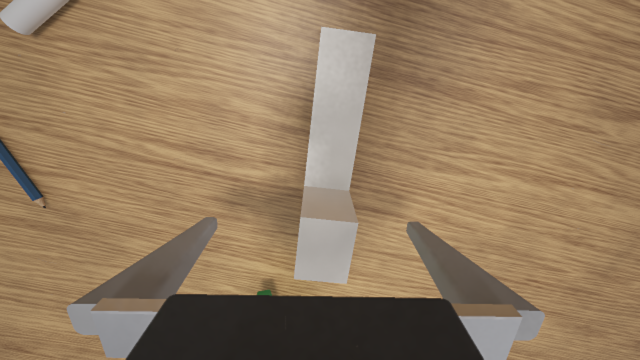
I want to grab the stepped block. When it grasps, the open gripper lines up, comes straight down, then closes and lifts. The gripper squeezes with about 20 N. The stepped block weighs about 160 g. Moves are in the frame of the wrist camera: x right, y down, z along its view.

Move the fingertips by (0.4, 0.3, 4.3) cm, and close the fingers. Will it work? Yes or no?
Yes

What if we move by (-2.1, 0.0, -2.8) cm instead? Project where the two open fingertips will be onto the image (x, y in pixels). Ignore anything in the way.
(147, 232) and (380, 237)

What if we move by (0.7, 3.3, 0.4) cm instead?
(231, 279) and (416, 282)

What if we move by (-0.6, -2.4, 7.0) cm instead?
(242, 179) and (372, 182)

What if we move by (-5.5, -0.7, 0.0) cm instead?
(119, 210) and (310, 215)
